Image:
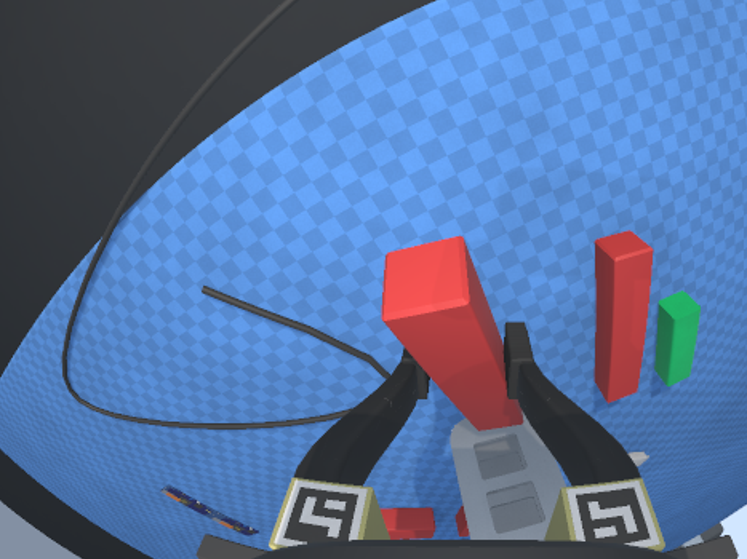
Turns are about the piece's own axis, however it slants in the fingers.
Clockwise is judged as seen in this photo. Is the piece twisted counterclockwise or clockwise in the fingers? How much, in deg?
counterclockwise, 4°
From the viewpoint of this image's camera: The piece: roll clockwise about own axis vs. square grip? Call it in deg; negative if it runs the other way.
-4
